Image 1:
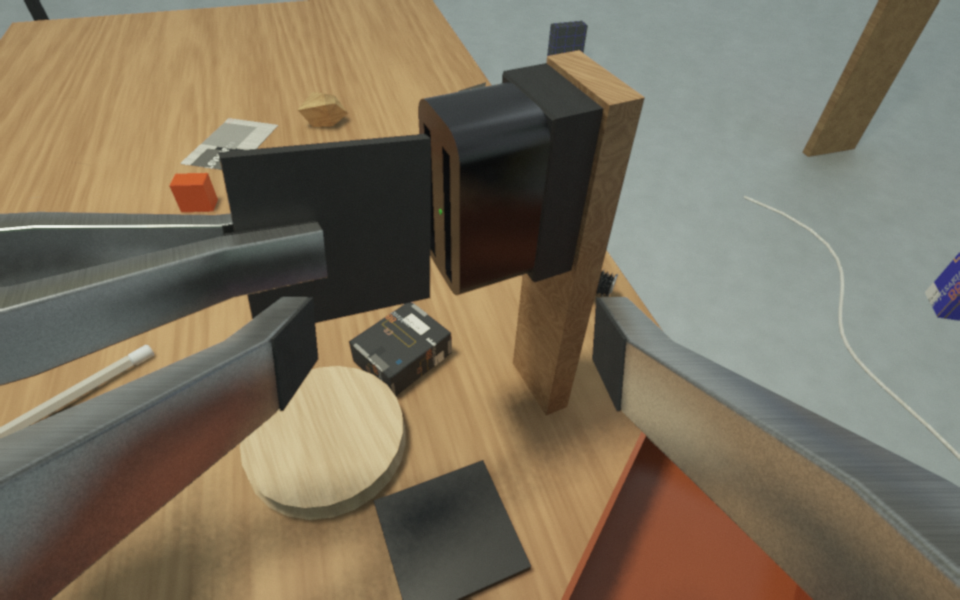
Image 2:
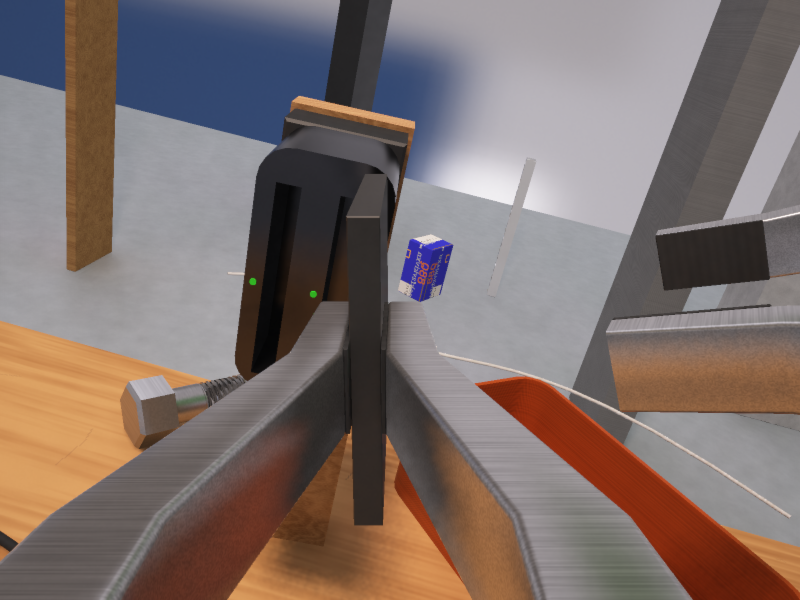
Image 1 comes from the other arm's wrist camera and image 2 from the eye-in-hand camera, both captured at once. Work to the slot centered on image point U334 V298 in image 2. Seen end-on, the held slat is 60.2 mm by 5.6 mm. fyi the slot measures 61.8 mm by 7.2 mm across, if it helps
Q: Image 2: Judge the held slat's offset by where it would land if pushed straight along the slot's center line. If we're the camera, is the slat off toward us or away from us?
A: toward us

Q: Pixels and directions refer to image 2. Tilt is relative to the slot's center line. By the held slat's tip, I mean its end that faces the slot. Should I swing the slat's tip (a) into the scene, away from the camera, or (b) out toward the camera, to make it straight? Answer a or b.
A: b

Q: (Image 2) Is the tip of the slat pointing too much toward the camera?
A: No

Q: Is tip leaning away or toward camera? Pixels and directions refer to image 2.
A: away

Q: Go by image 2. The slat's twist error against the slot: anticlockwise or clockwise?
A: The twist error is anticlockwise.

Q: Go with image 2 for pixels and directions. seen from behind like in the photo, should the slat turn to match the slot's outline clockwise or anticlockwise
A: clockwise

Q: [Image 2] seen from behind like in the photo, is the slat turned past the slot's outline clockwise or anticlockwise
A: anticlockwise

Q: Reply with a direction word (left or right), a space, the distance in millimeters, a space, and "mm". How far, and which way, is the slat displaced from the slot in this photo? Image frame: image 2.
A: right 11.0 mm

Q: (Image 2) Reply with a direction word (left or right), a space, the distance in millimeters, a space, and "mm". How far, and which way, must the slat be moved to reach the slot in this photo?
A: left 11.0 mm

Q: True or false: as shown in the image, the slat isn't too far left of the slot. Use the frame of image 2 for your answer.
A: True
